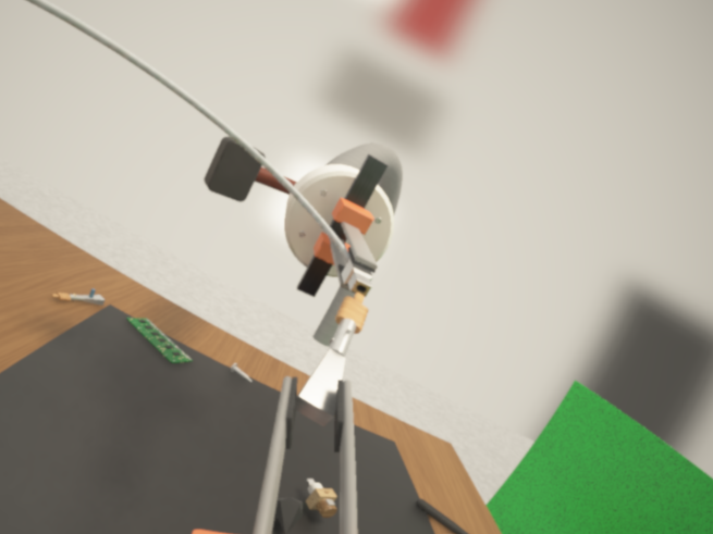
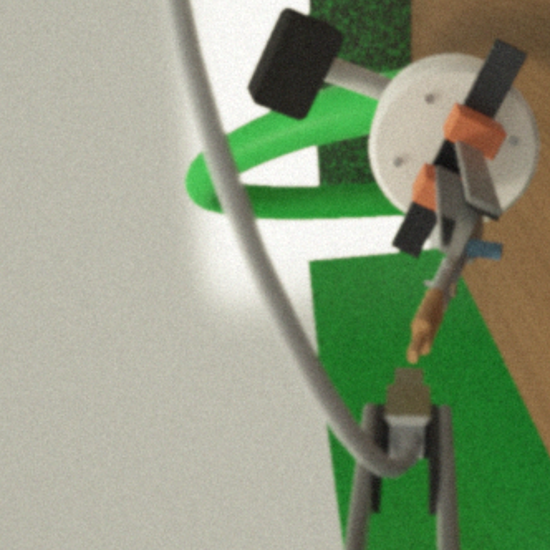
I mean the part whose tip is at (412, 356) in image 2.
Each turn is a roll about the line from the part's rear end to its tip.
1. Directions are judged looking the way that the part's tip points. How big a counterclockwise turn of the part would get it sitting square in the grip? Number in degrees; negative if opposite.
25
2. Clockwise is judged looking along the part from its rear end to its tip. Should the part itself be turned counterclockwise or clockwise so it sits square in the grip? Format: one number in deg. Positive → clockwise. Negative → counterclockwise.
-25
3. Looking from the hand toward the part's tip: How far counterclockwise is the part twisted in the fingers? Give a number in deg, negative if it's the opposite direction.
-25
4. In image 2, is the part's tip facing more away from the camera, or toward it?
toward
